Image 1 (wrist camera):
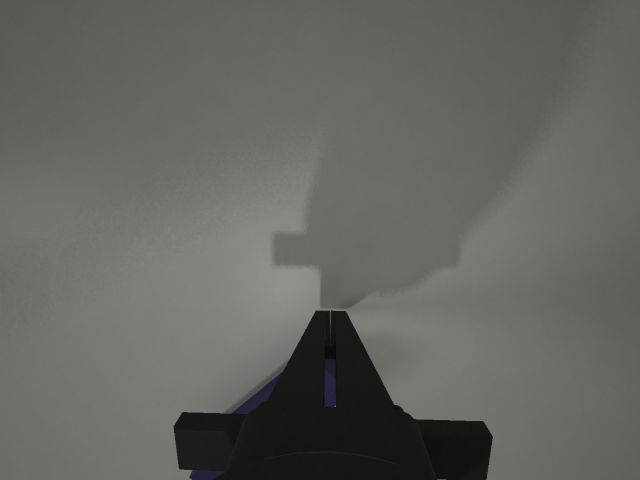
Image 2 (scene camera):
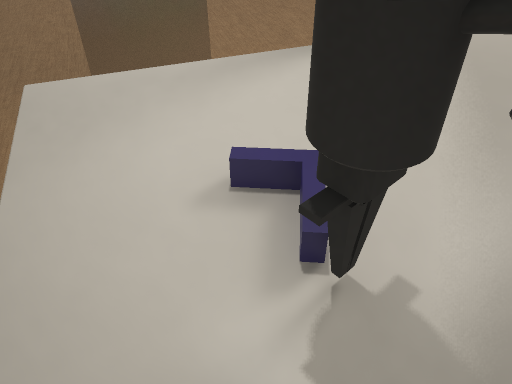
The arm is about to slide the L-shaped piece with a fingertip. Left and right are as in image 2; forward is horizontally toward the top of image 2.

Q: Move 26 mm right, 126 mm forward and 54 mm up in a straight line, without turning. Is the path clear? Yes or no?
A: Yes
